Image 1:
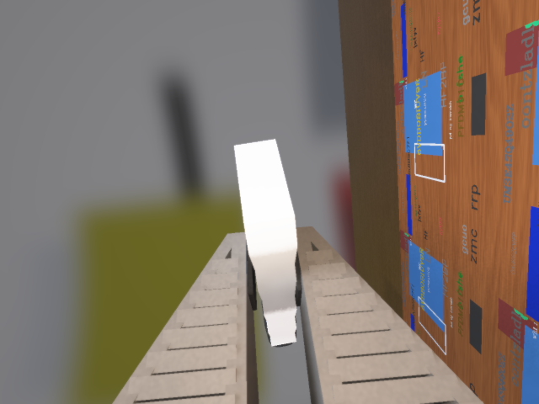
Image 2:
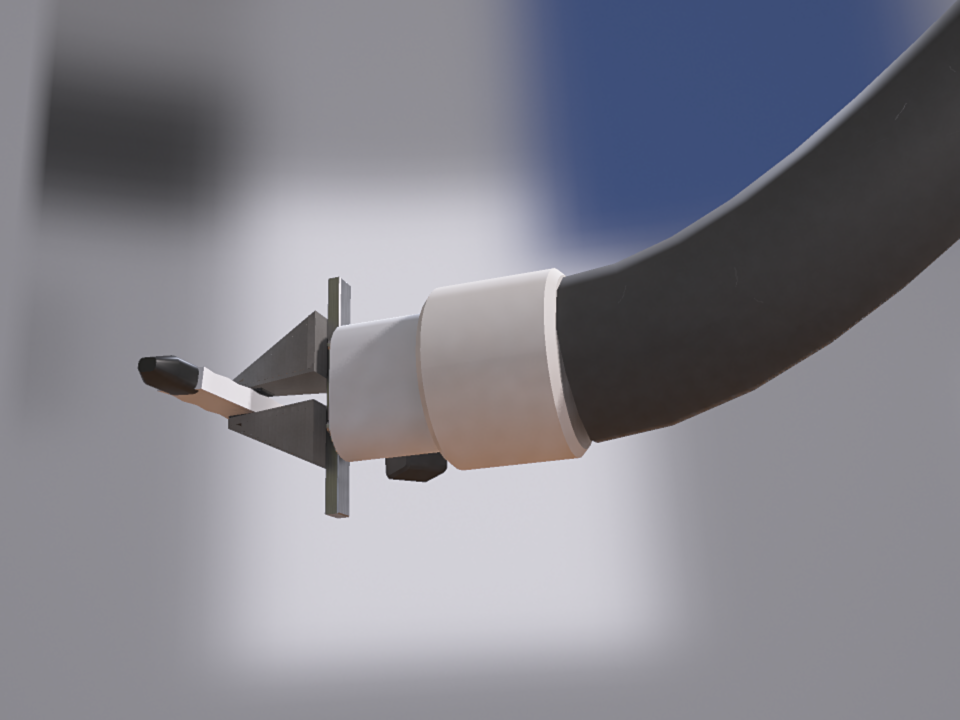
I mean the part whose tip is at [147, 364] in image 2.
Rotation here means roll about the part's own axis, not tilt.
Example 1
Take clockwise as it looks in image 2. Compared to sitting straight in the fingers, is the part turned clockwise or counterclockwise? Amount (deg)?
Clockwise, 5 degrees
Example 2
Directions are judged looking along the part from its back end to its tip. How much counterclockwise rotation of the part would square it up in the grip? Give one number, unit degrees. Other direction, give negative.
-5
